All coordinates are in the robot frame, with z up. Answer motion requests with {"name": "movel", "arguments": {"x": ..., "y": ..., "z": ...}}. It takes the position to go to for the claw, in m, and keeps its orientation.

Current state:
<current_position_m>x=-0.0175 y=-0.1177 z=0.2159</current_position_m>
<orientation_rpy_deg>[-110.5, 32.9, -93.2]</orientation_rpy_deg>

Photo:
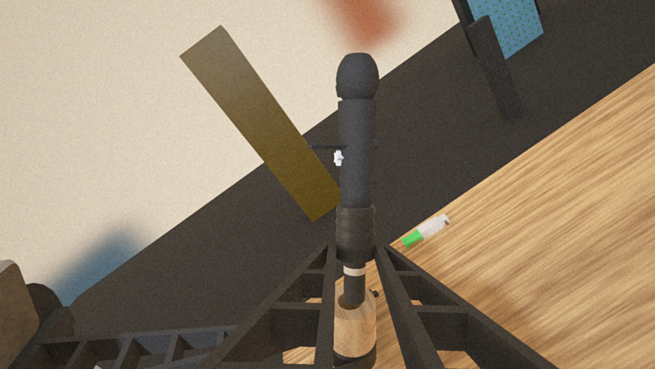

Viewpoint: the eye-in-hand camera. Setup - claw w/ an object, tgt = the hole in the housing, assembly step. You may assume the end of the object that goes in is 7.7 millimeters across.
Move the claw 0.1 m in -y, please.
{"name": "movel", "arguments": {"x": -0.0175, "y": -0.2177, "z": 0.2159}}

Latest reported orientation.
[-110.5, 32.9, -93.2]
